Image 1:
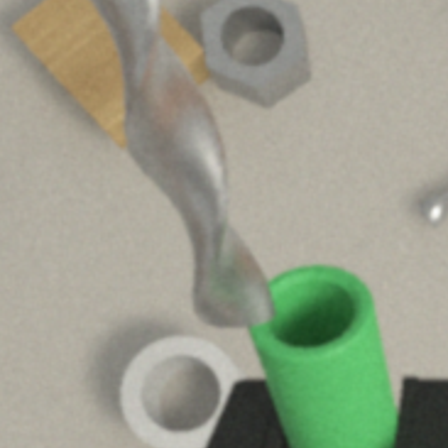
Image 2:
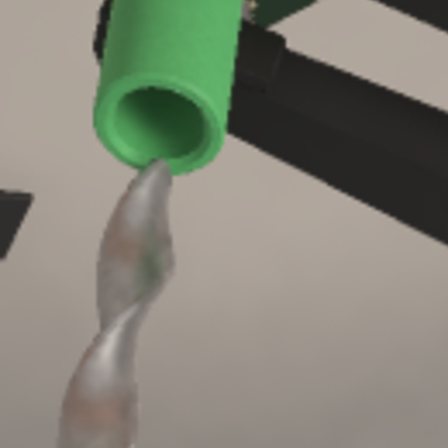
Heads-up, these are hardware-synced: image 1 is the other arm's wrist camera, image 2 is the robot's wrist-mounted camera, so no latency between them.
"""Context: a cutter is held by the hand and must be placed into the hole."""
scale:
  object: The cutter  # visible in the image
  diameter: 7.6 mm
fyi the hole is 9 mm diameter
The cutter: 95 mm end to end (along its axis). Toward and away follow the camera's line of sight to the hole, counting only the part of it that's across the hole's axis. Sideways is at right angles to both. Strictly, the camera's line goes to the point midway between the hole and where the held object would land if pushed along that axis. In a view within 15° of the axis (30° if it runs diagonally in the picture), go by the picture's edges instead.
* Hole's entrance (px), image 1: (309, 309)
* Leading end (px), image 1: (237, 315)
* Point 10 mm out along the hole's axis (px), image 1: (289, 238)
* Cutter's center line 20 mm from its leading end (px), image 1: (178, 152)
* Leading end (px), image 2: (154, 184)
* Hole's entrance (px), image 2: (158, 129)
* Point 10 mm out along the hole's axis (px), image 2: (145, 208)
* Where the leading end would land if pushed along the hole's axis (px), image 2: (154, 182)
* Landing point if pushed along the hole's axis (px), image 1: (238, 317)
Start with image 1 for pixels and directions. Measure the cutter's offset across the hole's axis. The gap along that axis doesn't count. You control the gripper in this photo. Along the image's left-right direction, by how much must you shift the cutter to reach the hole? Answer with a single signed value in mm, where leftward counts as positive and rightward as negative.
-6.9 mm
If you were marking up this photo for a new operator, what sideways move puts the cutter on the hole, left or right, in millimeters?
Right, 6.9 mm
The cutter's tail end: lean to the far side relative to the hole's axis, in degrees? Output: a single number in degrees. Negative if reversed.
3.1
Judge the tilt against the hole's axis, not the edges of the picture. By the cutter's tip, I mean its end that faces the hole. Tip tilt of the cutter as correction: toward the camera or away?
As correction, the tip should be tilted 3.1° away from the camera.
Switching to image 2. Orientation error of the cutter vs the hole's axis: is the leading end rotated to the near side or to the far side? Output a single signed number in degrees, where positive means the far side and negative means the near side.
-0.8
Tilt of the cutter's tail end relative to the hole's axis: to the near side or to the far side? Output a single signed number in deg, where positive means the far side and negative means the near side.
0.8
